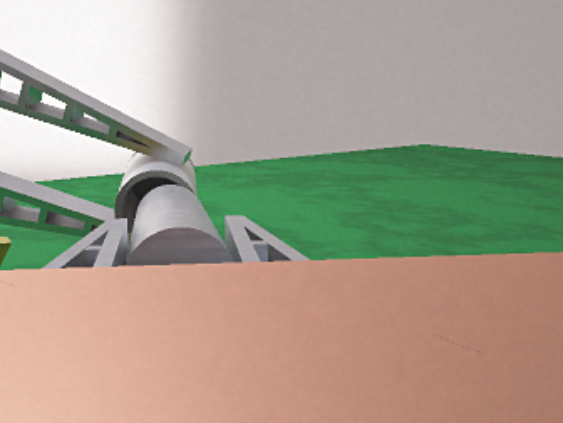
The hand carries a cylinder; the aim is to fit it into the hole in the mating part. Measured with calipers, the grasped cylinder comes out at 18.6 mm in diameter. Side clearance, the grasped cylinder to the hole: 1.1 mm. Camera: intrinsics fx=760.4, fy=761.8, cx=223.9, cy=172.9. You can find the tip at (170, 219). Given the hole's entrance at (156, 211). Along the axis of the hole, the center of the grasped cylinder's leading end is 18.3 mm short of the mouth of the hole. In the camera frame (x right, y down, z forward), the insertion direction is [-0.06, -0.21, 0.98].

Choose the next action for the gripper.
Swing the cylinder's back end 9° toward the bottom of the picture, pivoting on its tip. Shift the cylinder 4.3 mm to the left and 2.7 mm toward the bottom of the picture. Then slide it straight in.
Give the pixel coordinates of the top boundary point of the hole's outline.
(155, 176)
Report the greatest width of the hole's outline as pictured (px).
71
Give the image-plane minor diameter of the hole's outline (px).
68
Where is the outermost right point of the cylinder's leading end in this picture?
(204, 218)
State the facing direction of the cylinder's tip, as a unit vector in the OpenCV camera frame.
[-0.09, -0.06, 0.99]
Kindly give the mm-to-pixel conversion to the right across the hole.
3.4
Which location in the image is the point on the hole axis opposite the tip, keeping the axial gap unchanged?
(154, 228)
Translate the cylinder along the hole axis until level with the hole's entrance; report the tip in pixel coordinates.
(171, 202)
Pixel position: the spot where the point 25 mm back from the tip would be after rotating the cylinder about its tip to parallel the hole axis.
(169, 247)
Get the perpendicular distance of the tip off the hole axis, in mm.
5.1
